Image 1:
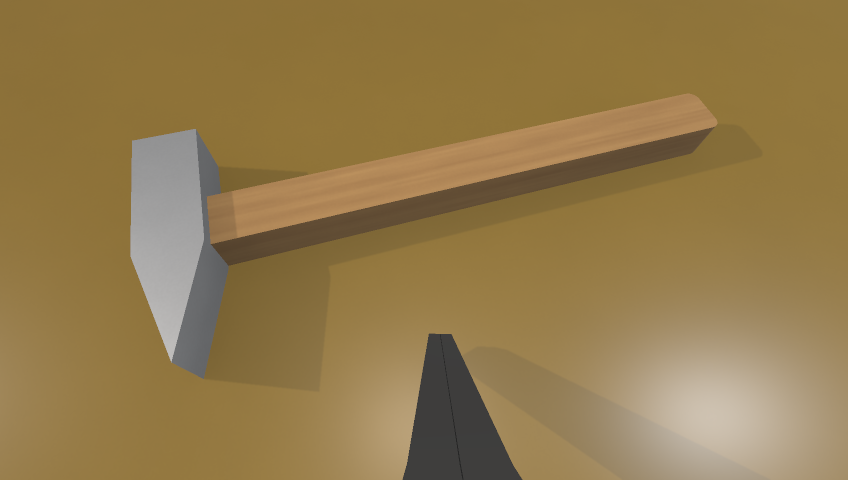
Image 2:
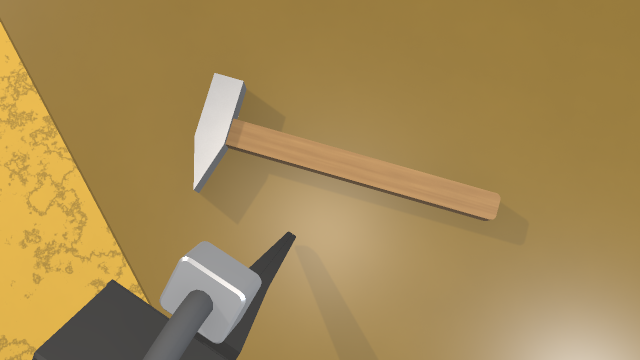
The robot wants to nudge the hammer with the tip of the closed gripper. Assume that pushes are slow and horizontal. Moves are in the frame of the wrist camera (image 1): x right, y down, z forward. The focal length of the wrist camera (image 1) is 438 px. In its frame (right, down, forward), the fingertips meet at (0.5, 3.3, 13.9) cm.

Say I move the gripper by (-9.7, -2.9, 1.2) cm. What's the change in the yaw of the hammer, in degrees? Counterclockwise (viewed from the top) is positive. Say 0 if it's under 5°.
-26

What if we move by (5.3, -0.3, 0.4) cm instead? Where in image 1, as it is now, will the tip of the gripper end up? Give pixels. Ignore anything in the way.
(602, 331)
